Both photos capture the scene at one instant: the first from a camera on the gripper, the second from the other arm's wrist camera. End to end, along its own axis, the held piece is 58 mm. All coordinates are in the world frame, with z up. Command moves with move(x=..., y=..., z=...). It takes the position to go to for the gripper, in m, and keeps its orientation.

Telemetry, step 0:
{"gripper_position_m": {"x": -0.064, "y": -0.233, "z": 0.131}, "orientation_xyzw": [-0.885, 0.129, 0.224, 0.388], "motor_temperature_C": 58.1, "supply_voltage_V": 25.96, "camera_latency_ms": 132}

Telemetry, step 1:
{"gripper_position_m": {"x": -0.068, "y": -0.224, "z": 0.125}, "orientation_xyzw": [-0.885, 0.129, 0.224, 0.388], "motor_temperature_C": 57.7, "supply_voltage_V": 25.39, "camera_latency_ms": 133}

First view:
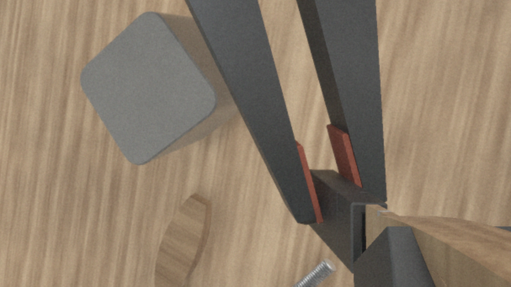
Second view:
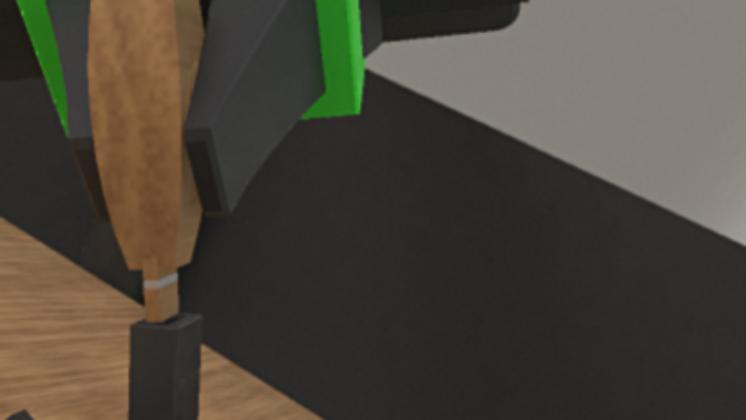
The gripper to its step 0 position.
move(x=-0.064, y=-0.233, z=0.131)
